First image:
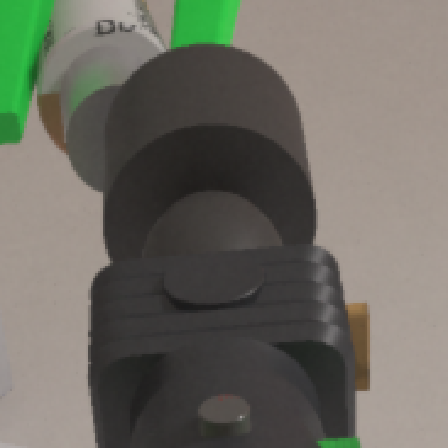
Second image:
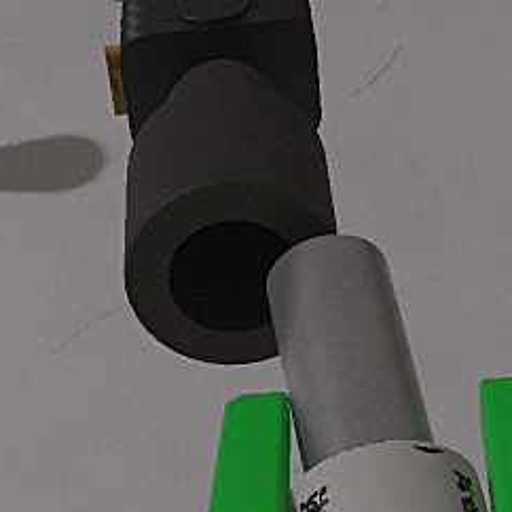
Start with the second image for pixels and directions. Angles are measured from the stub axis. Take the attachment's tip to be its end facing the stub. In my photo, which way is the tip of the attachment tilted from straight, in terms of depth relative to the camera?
Toward the camera
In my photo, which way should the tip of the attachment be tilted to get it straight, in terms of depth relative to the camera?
Away from the camera
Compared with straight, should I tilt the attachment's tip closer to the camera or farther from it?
Farther from the camera.
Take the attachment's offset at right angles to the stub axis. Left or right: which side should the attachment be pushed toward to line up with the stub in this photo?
right
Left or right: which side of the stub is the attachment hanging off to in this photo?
left
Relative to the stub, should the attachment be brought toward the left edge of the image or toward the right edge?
It should be brought toward the right edge.
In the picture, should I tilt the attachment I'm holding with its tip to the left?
No
